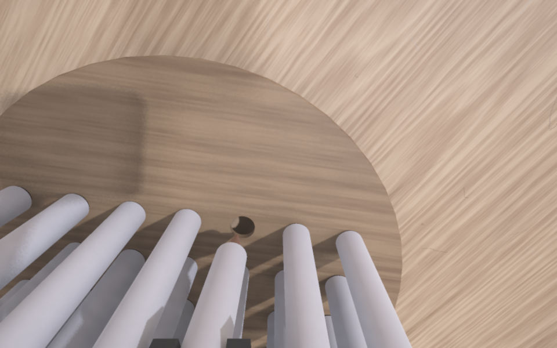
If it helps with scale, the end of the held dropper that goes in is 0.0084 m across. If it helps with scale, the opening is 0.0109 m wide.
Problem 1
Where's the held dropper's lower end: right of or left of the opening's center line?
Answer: Left
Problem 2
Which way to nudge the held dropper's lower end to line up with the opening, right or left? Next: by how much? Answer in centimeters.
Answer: Right, 0.17 cm
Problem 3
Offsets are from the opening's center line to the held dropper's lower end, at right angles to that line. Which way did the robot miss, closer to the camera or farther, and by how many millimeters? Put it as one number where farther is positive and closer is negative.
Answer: +2.9 mm
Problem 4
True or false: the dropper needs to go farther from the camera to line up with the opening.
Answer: False
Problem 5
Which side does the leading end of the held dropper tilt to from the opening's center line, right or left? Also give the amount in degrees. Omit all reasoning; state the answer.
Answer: Right, 1°
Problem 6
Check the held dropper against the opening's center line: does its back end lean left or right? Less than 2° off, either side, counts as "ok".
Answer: ok
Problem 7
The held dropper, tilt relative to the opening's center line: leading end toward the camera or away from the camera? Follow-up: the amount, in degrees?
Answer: Away, 5°
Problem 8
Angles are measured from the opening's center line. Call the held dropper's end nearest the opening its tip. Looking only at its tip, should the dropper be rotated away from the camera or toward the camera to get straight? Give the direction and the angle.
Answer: Toward the camera, 5°
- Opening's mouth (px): [242, 227]
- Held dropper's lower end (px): [236, 236]
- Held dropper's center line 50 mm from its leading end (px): [215, 313]
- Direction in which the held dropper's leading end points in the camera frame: [0.00, -0.26, 0.97]
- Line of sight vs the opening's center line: 30°
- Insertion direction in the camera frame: [0.00, -0.35, 0.94]
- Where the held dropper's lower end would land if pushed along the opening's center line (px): [237, 232]
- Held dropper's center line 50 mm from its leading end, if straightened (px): [217, 327]
